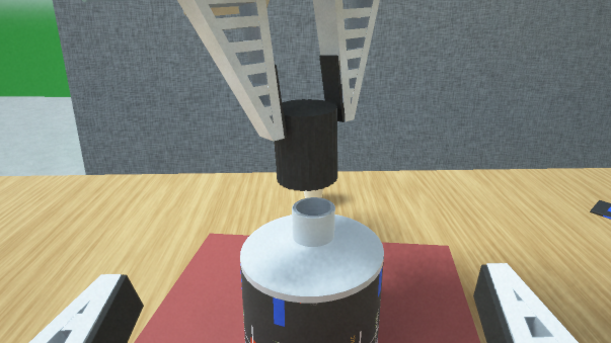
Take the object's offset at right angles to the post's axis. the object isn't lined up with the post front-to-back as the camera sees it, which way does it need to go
forward, toward the camera

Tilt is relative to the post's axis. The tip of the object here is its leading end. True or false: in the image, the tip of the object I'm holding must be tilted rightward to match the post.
False

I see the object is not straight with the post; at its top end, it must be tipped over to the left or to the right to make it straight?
It must be tipped to the right.

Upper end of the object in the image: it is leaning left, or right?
left

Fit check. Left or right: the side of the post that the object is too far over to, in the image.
Left

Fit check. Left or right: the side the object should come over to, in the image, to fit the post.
Right

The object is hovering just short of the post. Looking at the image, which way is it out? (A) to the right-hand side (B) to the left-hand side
B
